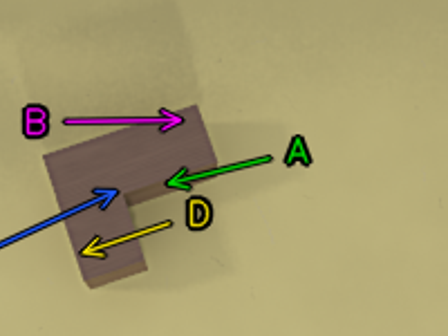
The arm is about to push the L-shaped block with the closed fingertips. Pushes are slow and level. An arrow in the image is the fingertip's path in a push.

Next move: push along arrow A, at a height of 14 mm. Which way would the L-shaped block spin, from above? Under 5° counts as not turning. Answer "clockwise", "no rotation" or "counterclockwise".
no rotation
